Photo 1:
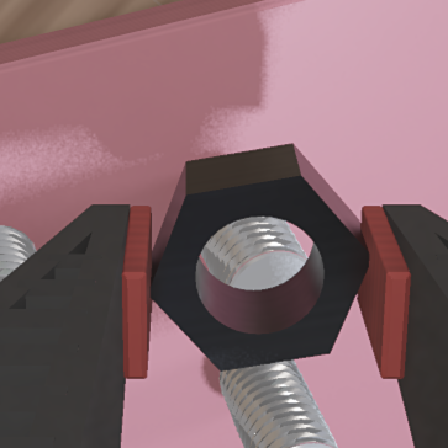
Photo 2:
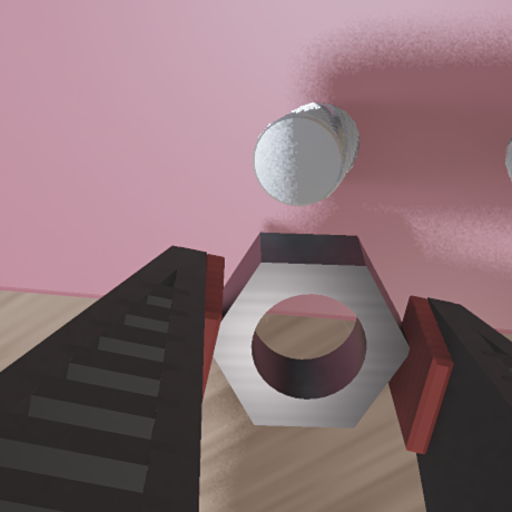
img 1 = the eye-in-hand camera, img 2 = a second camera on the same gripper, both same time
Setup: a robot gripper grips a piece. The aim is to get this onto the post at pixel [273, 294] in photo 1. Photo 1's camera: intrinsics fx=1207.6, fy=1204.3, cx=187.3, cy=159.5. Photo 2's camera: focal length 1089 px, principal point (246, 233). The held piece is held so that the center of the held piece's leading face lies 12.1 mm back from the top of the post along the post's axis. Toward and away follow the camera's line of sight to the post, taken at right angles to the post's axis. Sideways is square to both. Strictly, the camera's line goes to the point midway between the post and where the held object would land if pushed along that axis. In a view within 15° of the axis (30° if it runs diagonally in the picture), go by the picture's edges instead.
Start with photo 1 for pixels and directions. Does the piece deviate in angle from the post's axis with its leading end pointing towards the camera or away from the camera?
away
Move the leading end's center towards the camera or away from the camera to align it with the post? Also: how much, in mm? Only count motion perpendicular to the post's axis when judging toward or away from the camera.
away, 16.3 mm
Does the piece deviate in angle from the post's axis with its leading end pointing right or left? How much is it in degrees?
right, 8°
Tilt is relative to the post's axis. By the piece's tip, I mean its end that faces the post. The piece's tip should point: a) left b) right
a
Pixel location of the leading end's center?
(254, 236)
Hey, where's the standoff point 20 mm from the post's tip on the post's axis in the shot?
(325, 391)
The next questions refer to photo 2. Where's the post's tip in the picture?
(297, 161)
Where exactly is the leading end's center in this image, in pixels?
(304, 310)
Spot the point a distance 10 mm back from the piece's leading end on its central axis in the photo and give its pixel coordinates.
(308, 346)
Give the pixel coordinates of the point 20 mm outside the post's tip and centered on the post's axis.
(272, 182)
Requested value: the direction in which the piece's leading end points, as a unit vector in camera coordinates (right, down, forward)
[0.00, -0.32, 0.95]
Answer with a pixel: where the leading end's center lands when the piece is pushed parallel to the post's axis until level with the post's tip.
(316, 287)
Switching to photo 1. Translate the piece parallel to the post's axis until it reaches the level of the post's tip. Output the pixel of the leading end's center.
(227, 186)
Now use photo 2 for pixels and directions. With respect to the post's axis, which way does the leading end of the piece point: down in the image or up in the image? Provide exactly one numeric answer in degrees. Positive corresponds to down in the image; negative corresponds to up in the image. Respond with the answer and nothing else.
-8
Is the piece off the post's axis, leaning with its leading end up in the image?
yes
